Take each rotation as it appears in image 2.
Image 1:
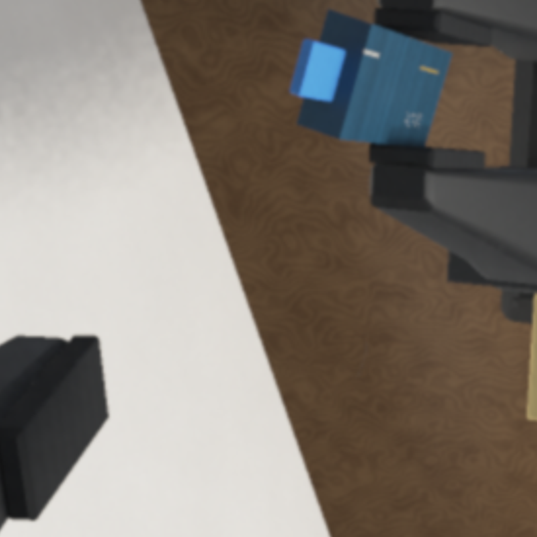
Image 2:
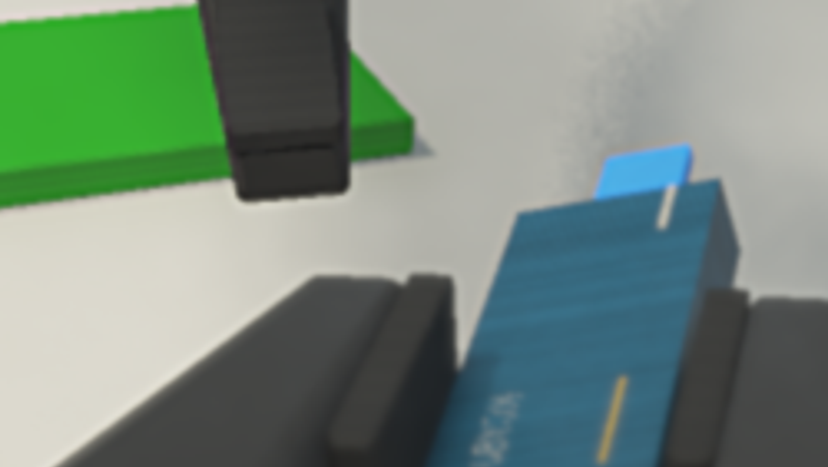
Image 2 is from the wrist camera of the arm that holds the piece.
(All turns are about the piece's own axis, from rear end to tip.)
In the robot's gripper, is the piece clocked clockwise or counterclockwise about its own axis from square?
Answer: counterclockwise
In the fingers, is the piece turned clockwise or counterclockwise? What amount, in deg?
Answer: counterclockwise, 14°
